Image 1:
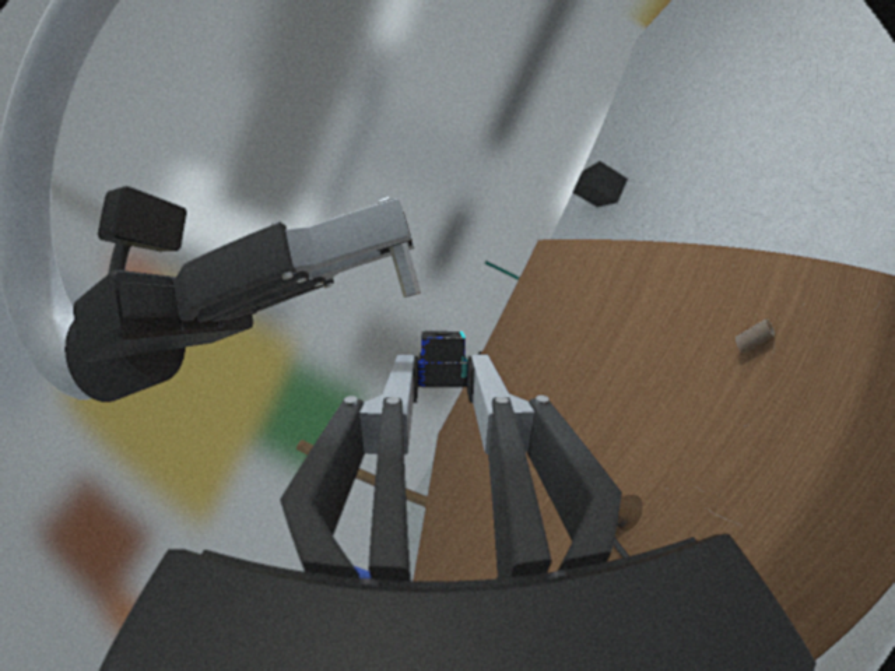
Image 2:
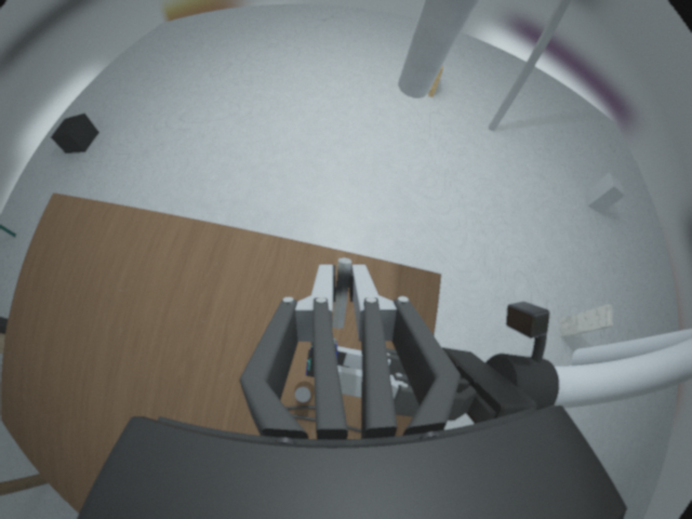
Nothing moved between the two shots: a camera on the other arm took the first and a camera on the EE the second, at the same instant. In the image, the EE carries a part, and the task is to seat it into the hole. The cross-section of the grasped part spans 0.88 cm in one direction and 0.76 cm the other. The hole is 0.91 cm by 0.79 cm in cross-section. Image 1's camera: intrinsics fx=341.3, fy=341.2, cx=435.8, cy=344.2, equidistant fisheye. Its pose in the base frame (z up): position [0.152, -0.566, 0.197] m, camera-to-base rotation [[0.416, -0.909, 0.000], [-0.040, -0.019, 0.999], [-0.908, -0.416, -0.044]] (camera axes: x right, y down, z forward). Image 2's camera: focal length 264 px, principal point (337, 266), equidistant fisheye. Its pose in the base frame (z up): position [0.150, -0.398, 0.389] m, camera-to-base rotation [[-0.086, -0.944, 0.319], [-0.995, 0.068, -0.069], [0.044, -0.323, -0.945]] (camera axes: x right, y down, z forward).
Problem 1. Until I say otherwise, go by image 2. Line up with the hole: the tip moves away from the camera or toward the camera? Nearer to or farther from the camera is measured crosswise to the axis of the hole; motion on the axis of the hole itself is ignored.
Away

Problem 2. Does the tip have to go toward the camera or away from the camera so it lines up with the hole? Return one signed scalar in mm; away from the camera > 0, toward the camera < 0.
13.9

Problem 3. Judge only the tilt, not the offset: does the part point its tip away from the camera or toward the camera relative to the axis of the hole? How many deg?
Away, 16°

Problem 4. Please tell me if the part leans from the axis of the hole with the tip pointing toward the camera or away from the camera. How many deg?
Away, 16°

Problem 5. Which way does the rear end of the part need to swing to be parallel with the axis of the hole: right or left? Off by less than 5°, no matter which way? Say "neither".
neither

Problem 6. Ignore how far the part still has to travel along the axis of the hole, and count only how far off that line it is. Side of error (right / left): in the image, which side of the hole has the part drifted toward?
Right

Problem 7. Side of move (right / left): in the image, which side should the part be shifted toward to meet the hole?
Left
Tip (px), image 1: (412, 295)
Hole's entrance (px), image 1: (442, 334)
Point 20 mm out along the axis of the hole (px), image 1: (443, 293)
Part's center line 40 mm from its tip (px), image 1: (389, 215)
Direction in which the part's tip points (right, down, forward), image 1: [0.27, 0.95, 0.15]
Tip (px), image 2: (337, 325)
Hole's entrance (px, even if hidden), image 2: (324, 343)
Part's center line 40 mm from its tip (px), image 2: (343, 271)
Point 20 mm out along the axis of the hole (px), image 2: (327, 317)
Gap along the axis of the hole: 19.6 mm
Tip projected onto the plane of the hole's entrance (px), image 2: (334, 351)
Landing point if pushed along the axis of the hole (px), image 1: (412, 336)
